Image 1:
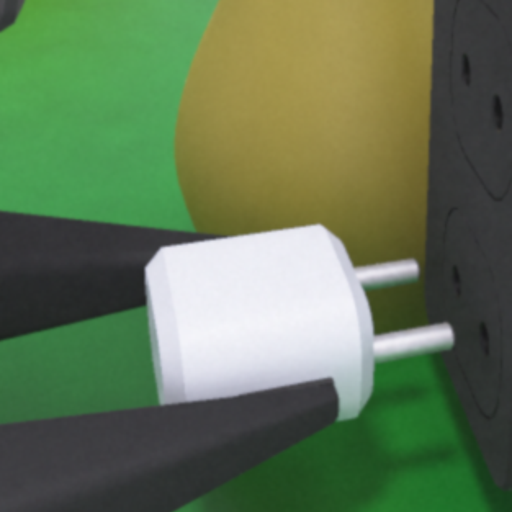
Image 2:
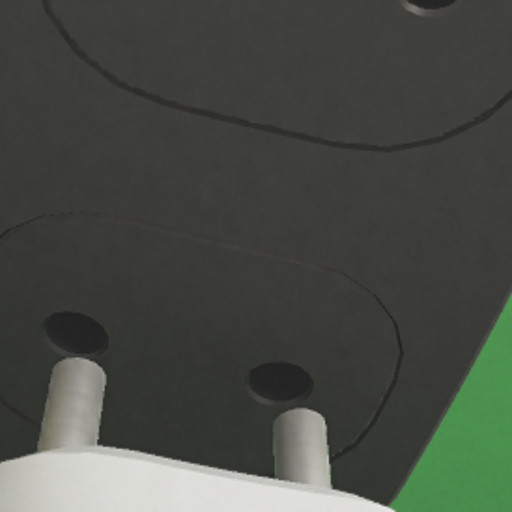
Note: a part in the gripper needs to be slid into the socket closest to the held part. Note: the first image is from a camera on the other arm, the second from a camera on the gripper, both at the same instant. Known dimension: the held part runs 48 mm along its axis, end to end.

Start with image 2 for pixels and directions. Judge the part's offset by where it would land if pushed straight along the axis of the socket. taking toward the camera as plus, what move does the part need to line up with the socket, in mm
-3 mm
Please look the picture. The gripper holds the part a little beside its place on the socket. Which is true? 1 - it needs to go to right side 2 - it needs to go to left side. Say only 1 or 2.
2
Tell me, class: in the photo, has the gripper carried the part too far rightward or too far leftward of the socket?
It has carried it too far rightward.
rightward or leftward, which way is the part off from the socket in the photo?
rightward
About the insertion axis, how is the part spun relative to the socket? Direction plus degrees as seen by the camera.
CW 5°
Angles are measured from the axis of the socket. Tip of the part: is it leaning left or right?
Left.
